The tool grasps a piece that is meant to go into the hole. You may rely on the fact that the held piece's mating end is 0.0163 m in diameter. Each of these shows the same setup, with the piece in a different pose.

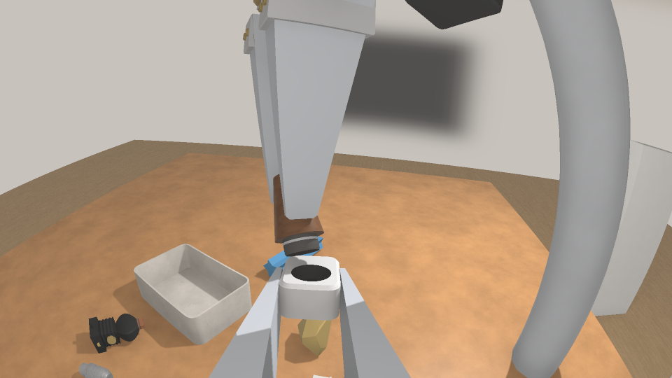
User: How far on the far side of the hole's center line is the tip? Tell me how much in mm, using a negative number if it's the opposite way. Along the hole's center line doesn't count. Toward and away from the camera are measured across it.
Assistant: 9
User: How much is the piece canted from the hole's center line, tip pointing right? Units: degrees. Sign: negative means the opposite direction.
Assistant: 13
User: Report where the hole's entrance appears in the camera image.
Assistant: [311, 272]
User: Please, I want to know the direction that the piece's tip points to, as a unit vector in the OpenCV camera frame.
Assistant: [0.22, 0.94, -0.28]
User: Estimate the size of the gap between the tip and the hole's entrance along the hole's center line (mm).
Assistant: 6 mm

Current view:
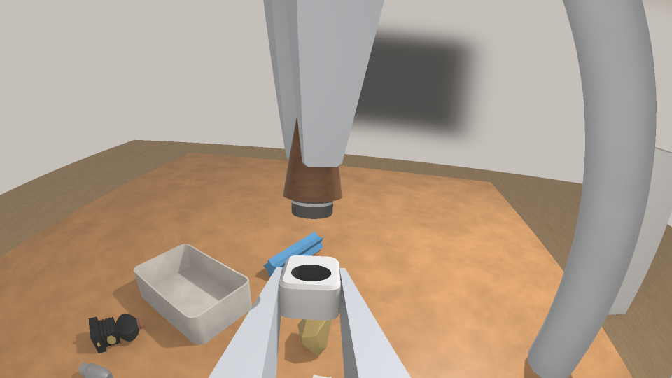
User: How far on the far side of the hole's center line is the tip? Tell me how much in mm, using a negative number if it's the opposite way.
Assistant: -5
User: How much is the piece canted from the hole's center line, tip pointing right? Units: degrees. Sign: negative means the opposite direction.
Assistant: 0
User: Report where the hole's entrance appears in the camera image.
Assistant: [311, 272]
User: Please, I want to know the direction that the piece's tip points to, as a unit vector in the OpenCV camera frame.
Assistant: [-0.04, 0.98, 0.18]
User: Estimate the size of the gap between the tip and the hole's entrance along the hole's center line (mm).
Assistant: 28 mm

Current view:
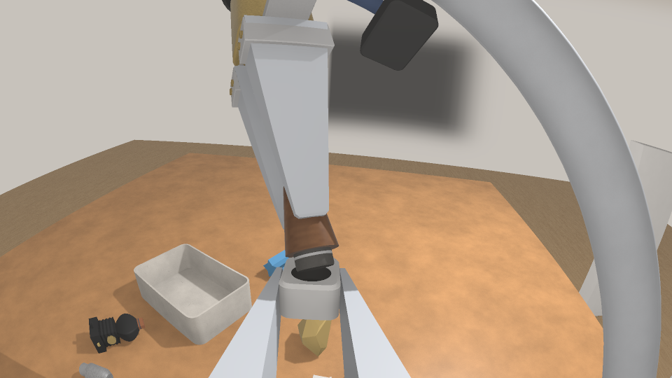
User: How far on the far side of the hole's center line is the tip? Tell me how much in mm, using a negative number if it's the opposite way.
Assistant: -5
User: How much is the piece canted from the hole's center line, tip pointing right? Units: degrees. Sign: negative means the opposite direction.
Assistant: 13
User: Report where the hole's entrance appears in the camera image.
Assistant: [311, 272]
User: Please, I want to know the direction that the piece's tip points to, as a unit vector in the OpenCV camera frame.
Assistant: [0.21, 0.93, -0.30]
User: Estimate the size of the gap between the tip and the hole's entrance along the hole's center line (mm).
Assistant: 4 mm

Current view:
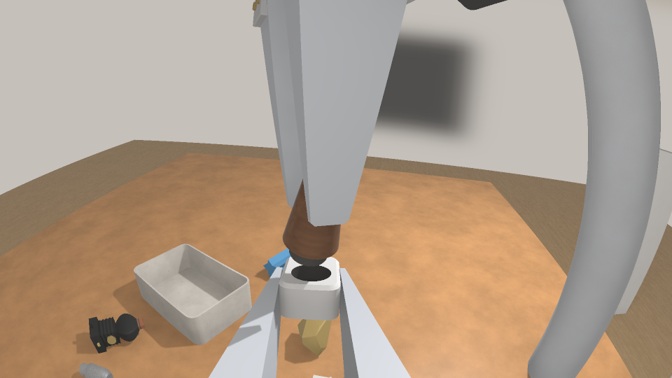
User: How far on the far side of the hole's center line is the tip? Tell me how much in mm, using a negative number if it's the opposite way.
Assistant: -3
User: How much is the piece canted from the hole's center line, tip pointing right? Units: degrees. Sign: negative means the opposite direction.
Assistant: -9
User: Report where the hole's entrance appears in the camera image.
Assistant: [311, 272]
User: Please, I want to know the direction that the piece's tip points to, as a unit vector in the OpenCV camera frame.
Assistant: [-0.20, 0.86, 0.47]
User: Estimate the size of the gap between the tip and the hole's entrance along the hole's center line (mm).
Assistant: 10 mm

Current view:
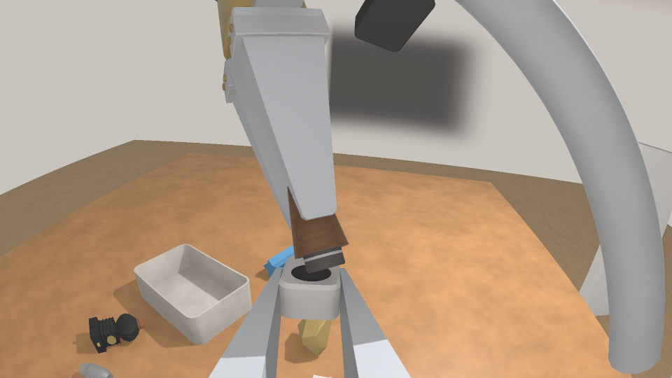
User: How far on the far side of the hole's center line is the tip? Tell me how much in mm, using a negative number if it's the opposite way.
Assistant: -7
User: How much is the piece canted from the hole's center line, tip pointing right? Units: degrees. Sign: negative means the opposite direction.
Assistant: 17
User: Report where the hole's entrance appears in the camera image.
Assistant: [311, 272]
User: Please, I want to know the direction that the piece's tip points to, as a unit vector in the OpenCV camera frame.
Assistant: [0.27, 0.94, -0.23]
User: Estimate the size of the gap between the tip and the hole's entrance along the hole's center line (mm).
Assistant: 5 mm

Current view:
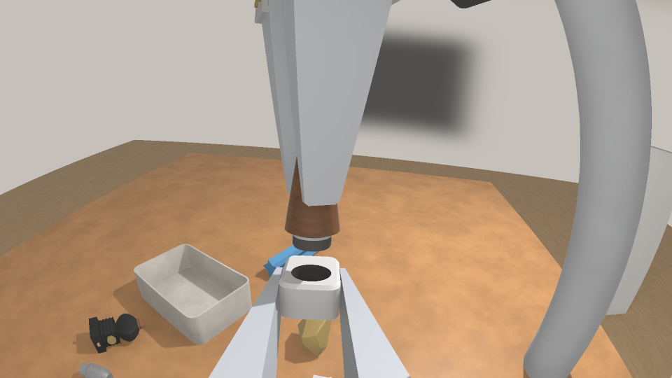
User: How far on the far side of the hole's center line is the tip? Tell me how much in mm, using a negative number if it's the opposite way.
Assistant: 0
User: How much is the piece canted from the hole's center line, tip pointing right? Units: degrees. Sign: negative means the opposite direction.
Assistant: 0
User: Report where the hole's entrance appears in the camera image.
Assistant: [311, 272]
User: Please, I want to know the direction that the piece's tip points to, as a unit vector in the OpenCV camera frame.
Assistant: [-0.04, 0.98, 0.18]
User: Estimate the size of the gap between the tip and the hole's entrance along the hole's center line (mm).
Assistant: 13 mm

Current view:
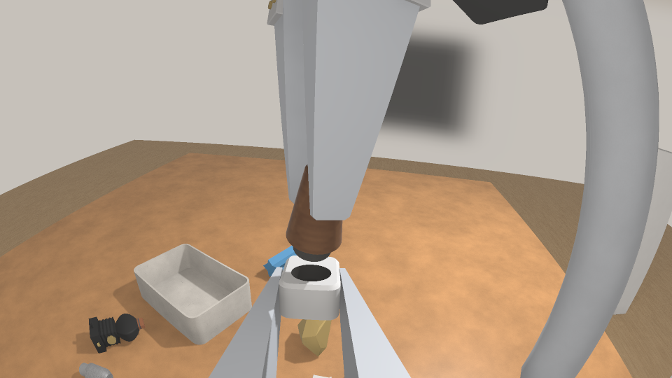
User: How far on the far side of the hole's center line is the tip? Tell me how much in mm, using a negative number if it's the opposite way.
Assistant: -1
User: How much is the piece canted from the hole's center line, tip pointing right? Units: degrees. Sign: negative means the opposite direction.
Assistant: -6
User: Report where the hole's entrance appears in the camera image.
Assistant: [311, 272]
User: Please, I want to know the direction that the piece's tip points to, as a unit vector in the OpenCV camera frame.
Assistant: [-0.15, 0.87, 0.48]
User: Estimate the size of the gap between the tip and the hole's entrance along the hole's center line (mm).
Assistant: 11 mm

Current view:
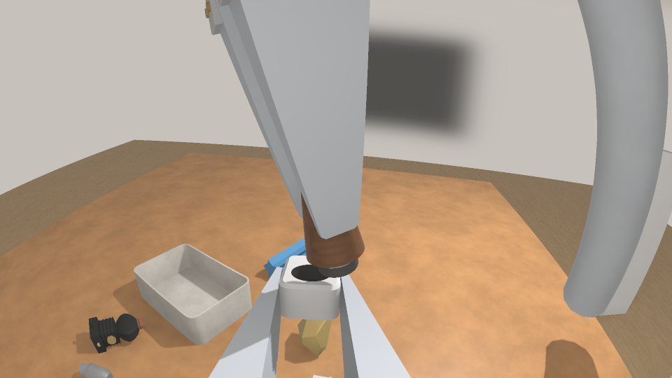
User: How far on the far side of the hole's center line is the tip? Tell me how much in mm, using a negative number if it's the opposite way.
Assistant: -10
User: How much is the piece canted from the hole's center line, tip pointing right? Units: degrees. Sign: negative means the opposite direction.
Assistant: 13
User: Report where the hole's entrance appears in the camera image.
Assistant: [311, 272]
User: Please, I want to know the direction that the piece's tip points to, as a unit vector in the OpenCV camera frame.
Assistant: [0.19, 0.92, 0.33]
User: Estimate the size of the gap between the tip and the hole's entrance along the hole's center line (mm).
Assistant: 8 mm
